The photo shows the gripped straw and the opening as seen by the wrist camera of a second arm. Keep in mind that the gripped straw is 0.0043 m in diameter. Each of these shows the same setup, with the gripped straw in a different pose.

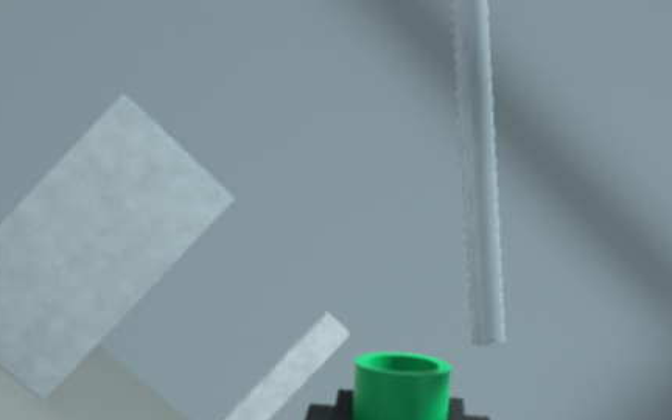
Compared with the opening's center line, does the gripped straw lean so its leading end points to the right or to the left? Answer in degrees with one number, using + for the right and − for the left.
8

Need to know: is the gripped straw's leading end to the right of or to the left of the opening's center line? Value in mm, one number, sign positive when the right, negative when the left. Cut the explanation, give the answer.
11

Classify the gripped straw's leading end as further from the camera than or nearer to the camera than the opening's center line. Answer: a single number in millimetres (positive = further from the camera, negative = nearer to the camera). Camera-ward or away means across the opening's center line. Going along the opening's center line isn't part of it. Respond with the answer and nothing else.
-2

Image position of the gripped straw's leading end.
[488, 341]

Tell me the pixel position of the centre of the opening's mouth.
[403, 363]

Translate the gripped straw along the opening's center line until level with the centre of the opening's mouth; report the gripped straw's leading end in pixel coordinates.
[485, 374]

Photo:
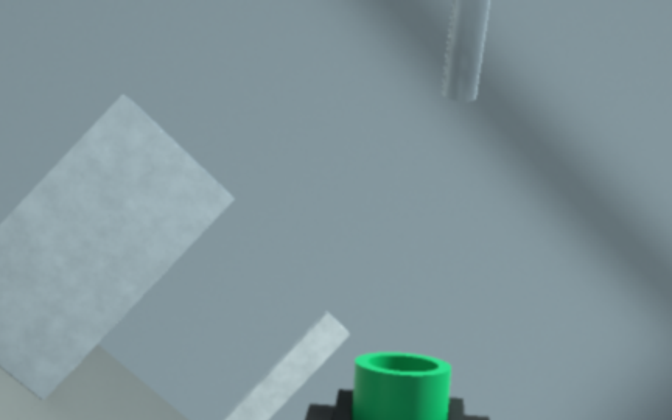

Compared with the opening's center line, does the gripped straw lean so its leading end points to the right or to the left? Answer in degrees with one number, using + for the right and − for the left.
-3

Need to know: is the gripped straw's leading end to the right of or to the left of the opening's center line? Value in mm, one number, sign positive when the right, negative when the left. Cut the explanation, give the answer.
5

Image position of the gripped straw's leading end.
[458, 94]

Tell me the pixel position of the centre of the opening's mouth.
[403, 363]

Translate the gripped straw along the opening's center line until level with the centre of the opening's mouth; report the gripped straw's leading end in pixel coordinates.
[437, 366]

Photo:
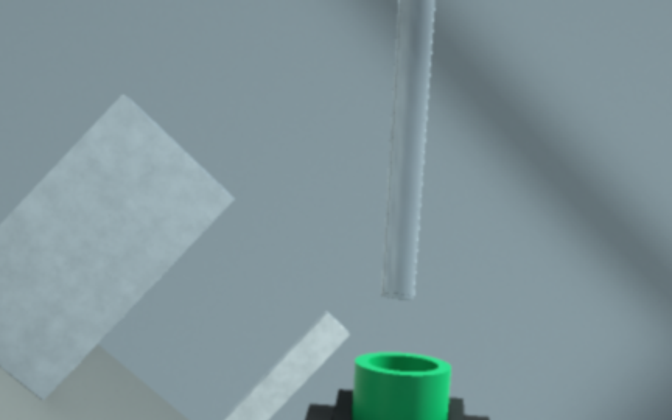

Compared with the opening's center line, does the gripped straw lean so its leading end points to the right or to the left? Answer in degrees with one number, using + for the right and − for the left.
0

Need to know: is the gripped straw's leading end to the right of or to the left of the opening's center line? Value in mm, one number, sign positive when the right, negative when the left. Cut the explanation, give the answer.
-1

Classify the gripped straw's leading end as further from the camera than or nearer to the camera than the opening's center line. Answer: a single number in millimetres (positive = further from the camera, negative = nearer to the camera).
-1

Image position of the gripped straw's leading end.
[397, 296]

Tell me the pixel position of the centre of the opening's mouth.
[403, 363]

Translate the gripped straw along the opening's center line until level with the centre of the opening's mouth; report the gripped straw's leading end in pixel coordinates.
[393, 363]
